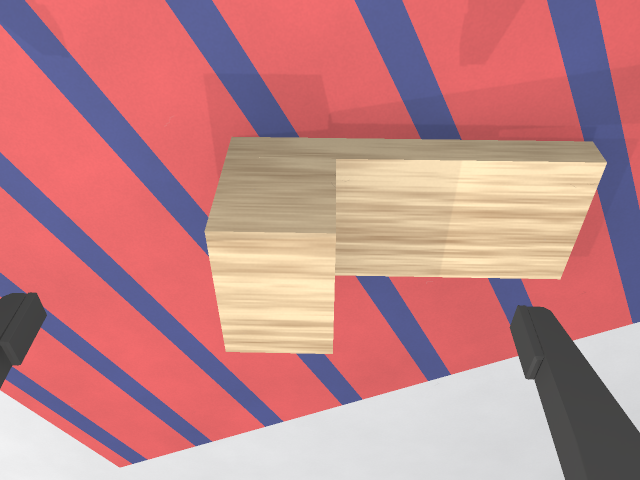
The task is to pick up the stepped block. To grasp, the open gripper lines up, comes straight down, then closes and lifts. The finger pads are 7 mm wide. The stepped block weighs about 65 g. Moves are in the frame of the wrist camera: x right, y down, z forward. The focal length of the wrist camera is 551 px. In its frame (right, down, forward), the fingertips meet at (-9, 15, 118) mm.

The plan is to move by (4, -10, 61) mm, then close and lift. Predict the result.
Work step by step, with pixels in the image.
Open fingertips: (148, 250) and (458, 258)
Their height above the table: 14 mm
Way in: clear.
The fingers overlap it by 31 mm from their tips.
Width at the pads: 31 mm
Once gripped, the pads press on it head-on.
Weight: about 65 g
Center of mass: (351, 231), 25 mm horizontally from the middle of where it's gripped
The pads can hold that.
Answer: It's held firmly, and lifts cleanly.
